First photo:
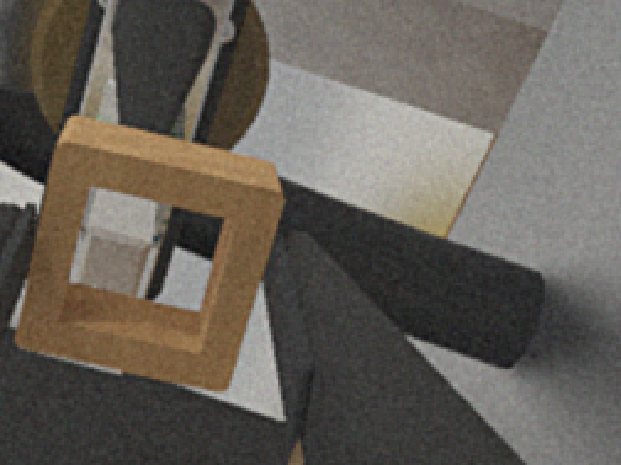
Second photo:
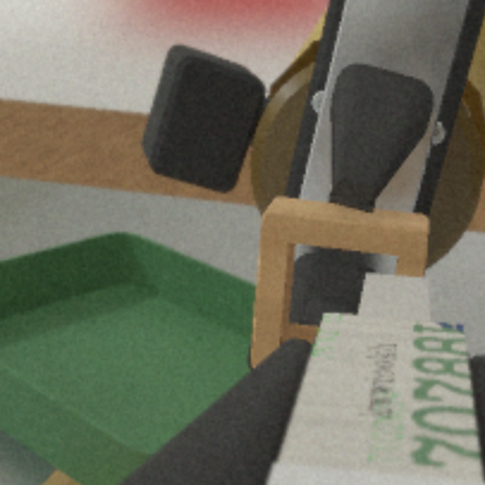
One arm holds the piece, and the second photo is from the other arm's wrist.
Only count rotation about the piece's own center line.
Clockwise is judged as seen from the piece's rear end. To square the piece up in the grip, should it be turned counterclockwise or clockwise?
Counterclockwise
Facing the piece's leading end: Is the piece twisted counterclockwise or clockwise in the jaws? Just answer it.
Counterclockwise
